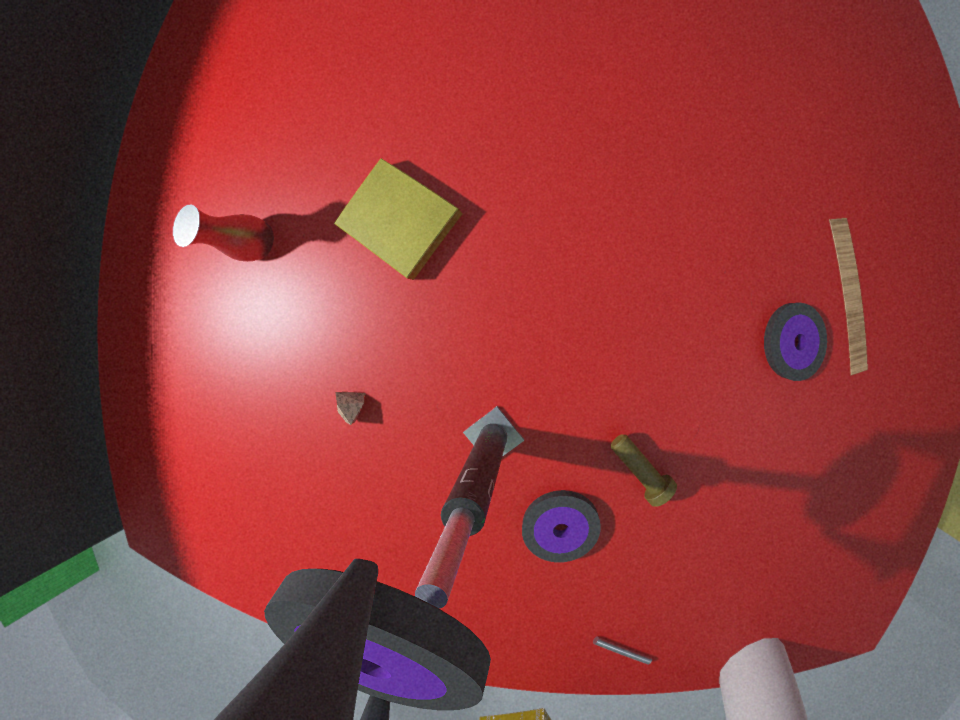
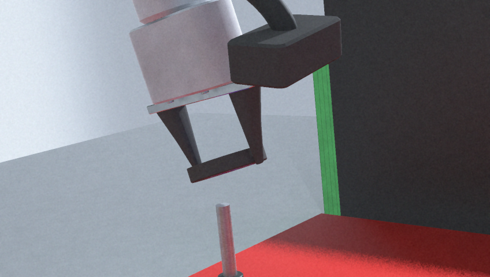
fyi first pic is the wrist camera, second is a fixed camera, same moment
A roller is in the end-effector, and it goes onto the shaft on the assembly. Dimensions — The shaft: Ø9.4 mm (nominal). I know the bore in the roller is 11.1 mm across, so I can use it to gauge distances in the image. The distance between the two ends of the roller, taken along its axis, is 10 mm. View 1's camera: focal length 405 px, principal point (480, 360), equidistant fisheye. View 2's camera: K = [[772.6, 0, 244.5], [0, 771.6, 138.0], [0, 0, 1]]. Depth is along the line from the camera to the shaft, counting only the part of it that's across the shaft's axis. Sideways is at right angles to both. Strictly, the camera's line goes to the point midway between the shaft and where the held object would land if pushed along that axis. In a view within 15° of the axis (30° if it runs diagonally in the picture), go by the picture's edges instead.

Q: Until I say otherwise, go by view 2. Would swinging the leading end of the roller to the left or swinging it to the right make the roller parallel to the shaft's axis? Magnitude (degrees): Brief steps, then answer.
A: Leading end at (229, 171)
10 mm back along its center line: (224, 156)
If it were straight, that would be at (227, 156)
The difference has a component of 3.0 px to the left
At about 1.53 px/mm, that's 3.0 / 1.53 = 2.0 mm
Its tail end leans asin(2.0 / 10) = 12° that way, so its leading end points to the right
=> 12° left

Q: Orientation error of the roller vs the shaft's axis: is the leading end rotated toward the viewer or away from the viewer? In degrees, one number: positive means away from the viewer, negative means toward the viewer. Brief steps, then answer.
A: If it were straight, the roller would be seen about 77° from end-on
It's seen about 91° from end-on
Its tail end leans 91 - 77 = 14° away from the viewer, so its leading end points toward the viewer
=> -14
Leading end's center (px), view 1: (381, 634)
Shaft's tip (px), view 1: (431, 597)
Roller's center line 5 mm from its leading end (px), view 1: (374, 650)
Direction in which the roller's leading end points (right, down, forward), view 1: [0.20, -0.40, 0.89]
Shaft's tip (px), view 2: (222, 204)
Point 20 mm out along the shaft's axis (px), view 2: (219, 175)
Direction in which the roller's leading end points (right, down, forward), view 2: [0.30, 0.95, -0.06]
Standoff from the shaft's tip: 21.2 mm
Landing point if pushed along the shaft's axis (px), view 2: (232, 202)
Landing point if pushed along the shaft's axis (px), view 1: (407, 584)

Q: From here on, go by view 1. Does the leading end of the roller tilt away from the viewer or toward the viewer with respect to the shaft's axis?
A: Toward
